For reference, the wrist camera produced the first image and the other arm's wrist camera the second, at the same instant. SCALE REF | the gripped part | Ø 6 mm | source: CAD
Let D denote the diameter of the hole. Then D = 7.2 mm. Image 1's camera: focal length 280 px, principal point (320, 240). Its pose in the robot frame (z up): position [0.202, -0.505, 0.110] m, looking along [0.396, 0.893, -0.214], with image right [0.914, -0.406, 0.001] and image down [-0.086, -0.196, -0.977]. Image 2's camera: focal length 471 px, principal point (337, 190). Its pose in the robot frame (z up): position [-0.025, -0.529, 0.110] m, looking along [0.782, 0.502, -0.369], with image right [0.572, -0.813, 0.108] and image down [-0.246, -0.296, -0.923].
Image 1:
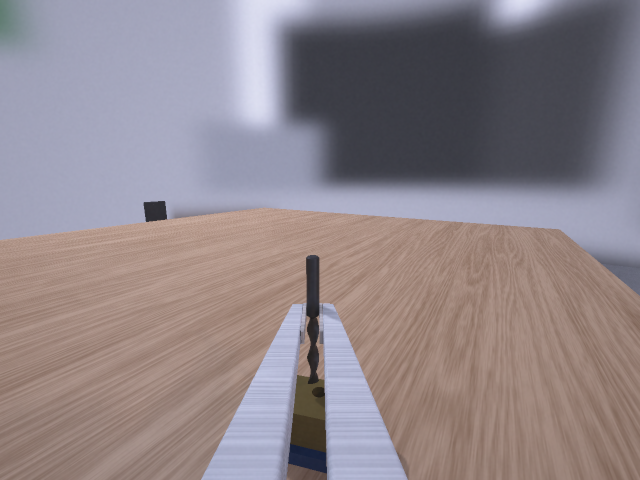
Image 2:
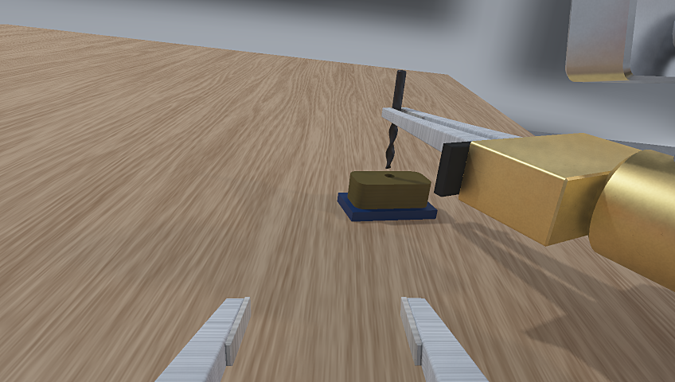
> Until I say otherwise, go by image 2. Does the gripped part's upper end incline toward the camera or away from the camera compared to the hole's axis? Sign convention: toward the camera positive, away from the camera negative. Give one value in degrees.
-1

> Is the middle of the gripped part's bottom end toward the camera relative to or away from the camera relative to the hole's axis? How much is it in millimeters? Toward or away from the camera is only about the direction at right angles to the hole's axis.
Toward, 2 mm

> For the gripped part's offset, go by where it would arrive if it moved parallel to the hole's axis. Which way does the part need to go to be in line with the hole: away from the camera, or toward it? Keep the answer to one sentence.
It needs to go away from the camera.

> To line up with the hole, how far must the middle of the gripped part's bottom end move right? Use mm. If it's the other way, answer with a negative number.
2

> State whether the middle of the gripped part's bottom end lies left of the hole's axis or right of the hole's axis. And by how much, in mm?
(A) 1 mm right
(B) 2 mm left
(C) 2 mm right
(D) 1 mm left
B

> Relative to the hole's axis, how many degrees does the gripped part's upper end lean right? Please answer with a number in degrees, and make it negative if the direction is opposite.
-1
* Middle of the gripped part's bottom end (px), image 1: (313, 381)
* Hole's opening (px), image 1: (319, 391)
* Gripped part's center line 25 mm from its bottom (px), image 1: (313, 335)
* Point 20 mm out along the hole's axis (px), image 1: (319, 356)
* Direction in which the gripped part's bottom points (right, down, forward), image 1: [0.00, 0.98, 0.19]
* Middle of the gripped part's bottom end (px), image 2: (388, 167)
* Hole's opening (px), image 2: (389, 175)
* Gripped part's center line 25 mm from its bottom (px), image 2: (393, 131)
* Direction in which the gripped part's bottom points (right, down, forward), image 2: [-0.10, 0.93, 0.35]
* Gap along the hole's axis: 6 mm
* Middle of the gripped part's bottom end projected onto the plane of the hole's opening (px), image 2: (386, 176)
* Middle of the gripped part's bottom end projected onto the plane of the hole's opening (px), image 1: (313, 392)

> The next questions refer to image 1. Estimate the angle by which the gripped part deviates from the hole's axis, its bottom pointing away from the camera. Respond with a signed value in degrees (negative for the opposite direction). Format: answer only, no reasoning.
-1

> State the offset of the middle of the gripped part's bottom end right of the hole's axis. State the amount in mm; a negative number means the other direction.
-3
